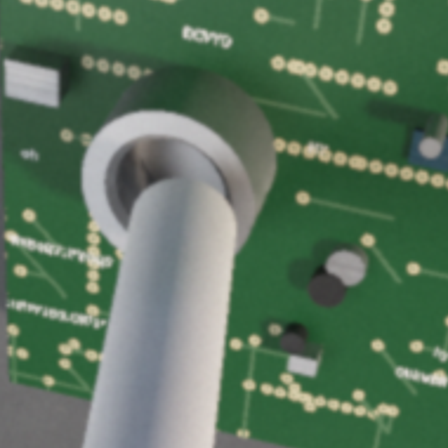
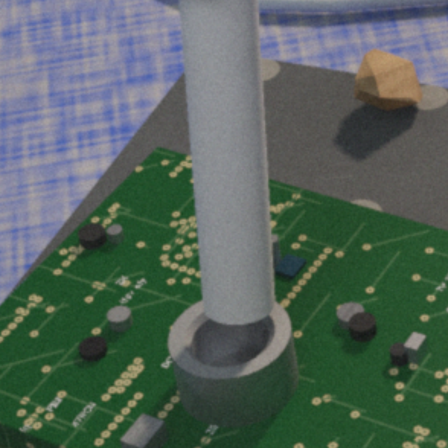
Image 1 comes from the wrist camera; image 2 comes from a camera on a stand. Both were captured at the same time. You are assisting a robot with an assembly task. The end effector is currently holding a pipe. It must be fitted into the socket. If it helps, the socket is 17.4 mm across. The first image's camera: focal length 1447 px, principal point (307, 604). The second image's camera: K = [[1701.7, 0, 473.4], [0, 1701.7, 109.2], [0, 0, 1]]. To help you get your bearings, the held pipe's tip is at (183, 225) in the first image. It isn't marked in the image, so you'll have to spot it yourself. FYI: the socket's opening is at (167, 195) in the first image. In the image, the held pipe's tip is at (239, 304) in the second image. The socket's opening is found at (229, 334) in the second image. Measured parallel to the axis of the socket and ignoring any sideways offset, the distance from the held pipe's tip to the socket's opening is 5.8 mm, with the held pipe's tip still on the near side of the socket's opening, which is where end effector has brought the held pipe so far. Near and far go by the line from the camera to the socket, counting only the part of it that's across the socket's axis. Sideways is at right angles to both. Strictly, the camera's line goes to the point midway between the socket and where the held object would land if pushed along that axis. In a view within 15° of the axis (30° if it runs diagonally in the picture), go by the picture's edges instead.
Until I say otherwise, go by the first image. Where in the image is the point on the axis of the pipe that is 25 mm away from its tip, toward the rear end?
(168, 320)
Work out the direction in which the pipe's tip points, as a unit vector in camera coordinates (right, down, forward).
[0.02, -0.71, 0.71]
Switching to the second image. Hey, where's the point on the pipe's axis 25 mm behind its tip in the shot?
(232, 207)
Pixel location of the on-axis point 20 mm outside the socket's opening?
(216, 267)
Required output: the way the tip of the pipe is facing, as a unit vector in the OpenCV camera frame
[-0.01, 0.89, 0.46]
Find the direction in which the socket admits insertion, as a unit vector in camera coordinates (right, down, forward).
[0.05, 0.80, 0.60]
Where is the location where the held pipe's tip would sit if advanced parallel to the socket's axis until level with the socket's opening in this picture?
(242, 323)
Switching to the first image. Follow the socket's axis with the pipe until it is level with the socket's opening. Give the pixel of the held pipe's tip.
(193, 206)
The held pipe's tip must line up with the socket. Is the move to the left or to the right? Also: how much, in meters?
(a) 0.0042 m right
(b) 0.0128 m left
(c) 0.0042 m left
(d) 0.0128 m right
c
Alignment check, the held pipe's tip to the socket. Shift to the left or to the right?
left
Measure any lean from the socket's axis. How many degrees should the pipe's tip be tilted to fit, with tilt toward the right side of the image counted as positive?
9°
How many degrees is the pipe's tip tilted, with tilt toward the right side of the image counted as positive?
-9°
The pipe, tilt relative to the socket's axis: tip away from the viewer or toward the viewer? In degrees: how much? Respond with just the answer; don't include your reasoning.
5° away
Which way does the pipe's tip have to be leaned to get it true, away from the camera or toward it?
Toward
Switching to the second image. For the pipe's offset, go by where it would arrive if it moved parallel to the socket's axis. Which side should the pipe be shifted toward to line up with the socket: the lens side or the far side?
the lens side
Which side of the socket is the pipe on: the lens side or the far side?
the far side
